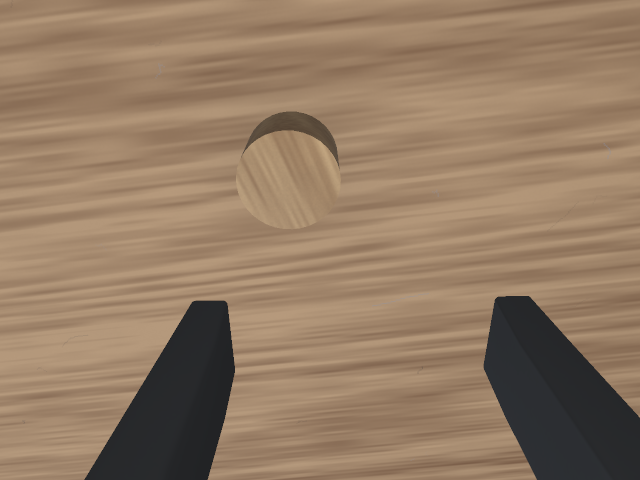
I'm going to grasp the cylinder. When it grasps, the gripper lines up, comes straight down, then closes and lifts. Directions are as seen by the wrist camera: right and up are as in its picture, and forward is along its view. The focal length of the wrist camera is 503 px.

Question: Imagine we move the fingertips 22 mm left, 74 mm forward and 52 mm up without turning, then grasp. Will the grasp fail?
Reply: No.

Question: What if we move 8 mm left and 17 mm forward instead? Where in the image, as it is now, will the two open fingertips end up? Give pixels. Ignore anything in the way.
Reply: (212, 326) and (438, 323)

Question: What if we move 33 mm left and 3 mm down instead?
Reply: (94, 350) and (351, 346)

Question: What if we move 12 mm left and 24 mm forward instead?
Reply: (203, 322) and (418, 318)

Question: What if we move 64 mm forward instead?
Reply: (262, 304) and (429, 301)
